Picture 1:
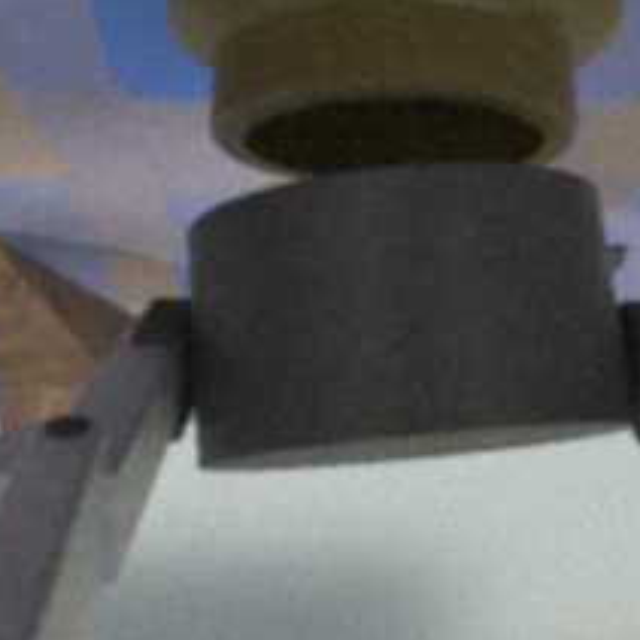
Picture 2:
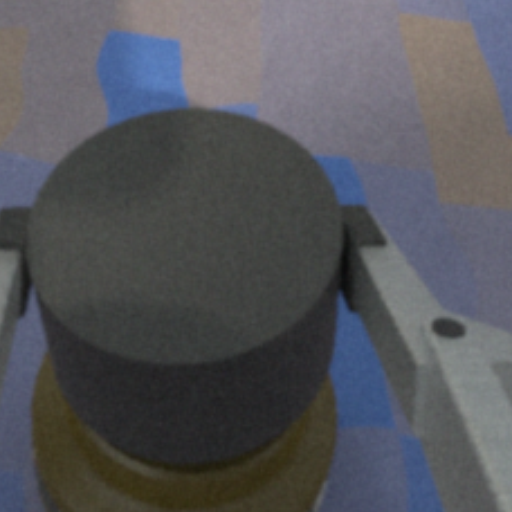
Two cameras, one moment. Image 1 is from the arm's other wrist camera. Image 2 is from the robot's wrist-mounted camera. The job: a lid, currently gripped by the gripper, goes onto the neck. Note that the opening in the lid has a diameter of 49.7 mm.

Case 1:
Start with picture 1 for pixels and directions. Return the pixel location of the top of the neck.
[393, 144]
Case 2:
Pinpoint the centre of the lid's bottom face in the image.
[393, 218]
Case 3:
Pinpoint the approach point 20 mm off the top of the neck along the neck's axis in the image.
[393, 297]
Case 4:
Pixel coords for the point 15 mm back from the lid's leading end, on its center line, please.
[404, 335]
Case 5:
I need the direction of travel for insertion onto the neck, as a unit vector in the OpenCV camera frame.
[0.01, -0.94, 0.34]
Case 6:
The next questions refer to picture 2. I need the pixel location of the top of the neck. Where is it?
[189, 351]
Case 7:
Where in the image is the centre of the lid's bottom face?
[192, 320]
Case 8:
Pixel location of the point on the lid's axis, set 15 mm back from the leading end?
[188, 270]
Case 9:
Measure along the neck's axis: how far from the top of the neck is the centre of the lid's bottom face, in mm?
9.8 mm
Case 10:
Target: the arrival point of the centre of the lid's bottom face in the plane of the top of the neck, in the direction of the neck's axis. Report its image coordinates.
[189, 351]
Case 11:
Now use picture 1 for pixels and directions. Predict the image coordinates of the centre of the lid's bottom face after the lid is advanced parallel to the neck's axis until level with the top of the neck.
[393, 144]
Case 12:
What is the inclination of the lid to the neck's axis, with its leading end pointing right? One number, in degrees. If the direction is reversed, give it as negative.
-6
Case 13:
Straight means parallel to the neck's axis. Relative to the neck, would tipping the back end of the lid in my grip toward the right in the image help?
No
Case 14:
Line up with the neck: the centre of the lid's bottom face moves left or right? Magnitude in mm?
0.1 mm right
